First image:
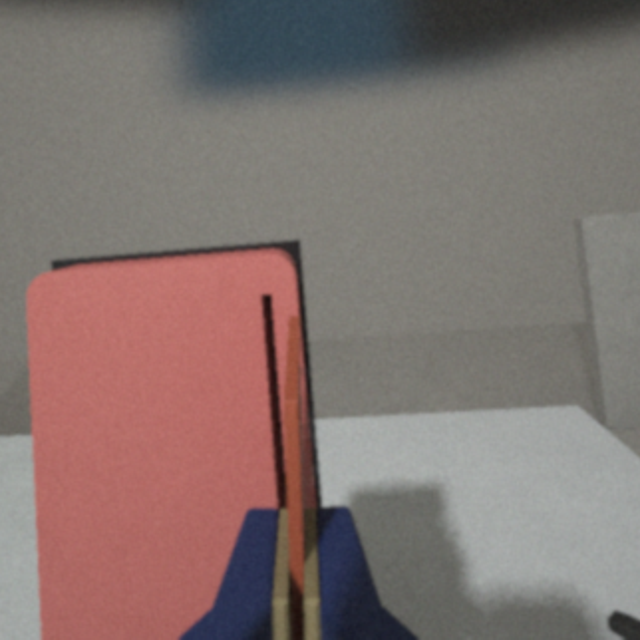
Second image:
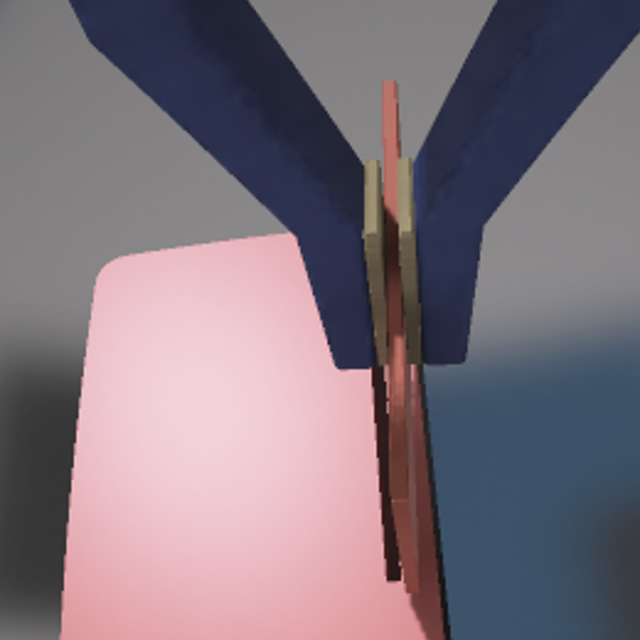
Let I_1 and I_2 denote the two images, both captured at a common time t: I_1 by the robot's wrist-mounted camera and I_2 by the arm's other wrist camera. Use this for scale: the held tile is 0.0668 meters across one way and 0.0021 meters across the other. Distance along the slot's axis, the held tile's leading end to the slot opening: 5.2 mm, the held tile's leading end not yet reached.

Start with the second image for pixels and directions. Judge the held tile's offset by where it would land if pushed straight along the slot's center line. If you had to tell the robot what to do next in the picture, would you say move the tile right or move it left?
I'd say move it left.

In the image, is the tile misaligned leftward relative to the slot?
No

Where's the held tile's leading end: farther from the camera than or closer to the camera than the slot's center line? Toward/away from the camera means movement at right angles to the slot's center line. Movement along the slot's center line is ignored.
closer

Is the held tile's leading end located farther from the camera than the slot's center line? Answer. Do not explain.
no

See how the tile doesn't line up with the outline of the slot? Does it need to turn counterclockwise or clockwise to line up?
counterclockwise

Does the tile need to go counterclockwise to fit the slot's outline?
Yes

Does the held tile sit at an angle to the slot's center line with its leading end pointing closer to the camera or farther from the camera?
farther

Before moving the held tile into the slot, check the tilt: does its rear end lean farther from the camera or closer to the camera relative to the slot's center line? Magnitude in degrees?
7 degrees closer
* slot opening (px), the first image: (278, 448)
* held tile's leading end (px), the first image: (299, 473)
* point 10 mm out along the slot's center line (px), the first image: (276, 468)
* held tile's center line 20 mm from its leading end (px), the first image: (299, 538)
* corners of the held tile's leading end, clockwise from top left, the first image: (289, 320), (298, 319), (309, 623), (299, 623)
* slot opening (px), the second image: (380, 401)
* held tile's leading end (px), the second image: (406, 397)
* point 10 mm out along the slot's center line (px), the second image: (376, 367)
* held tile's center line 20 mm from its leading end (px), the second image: (400, 335)
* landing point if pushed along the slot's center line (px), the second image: (407, 415)
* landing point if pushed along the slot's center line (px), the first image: (299, 462)

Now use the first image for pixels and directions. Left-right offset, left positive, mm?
-4.8 mm

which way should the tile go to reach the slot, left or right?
left
